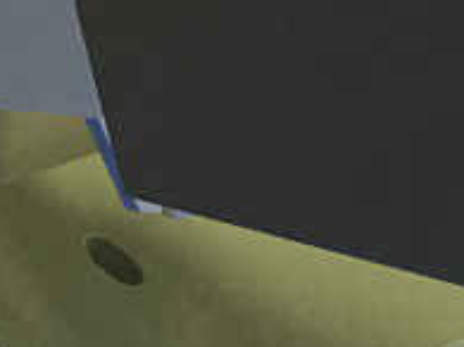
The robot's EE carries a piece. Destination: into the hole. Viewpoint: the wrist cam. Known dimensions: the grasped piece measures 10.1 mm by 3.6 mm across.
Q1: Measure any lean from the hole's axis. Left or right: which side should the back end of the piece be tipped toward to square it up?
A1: Right
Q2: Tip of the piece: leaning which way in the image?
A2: Right
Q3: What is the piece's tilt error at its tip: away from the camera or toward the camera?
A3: The tip is off by 18° toward the camera.
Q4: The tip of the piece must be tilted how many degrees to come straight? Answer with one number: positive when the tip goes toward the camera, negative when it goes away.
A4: -18°
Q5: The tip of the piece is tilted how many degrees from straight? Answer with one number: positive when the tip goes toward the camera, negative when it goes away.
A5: +18°
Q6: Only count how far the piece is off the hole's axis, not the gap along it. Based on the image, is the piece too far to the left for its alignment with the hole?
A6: No
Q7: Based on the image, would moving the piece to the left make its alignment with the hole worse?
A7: No
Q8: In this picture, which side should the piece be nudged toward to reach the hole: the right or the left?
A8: It should be nudged toward the left.
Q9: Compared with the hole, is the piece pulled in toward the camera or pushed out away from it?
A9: Pulled in
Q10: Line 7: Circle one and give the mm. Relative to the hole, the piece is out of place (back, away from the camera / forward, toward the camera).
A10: Forward, toward the camera, 1.6 mm
